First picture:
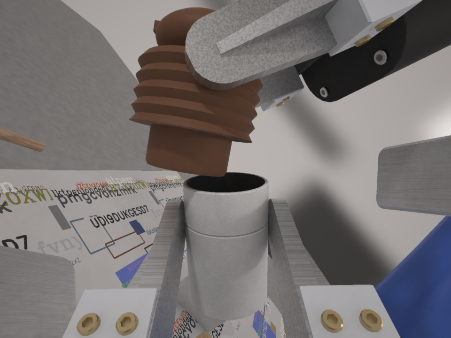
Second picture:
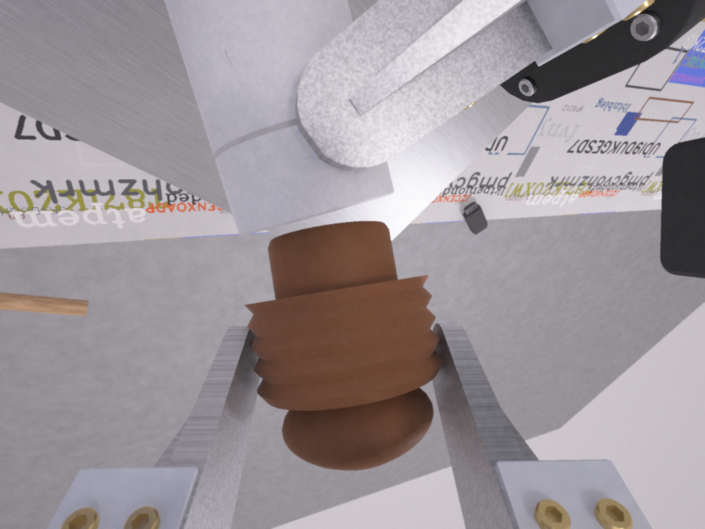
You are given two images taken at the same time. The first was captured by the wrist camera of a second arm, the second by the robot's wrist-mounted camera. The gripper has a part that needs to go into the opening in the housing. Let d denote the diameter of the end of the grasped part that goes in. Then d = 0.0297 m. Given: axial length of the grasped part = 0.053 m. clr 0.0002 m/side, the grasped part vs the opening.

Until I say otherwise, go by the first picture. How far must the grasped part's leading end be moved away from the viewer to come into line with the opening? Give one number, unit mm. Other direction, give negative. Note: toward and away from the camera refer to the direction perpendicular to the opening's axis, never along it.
1.8
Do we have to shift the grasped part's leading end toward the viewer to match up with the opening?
no
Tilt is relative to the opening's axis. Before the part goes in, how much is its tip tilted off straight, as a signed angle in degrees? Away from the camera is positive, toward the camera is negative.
-7.3°
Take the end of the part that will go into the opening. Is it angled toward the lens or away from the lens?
Toward the lens
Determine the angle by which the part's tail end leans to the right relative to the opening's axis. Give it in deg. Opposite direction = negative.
12.0
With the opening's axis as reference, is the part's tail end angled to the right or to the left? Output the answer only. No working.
right
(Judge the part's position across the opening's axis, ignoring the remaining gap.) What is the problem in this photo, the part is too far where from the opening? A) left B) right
A
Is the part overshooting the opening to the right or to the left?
left
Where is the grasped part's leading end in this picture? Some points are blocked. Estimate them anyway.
[186, 169]
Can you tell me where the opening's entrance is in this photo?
[225, 181]
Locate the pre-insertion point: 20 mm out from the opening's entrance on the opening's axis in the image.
[224, 128]
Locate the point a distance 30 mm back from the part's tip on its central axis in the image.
[200, 87]
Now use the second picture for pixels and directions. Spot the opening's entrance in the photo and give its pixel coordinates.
[317, 214]
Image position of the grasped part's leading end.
[328, 234]
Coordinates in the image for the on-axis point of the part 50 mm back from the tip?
[361, 441]
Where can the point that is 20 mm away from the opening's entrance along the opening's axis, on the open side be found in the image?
[343, 305]
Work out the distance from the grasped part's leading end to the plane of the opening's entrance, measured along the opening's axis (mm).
5.6 mm
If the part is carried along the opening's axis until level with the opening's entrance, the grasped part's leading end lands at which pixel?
[321, 211]
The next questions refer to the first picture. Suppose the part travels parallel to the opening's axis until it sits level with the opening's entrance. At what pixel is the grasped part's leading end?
[187, 183]
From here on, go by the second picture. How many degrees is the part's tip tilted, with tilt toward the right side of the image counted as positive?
6.5°
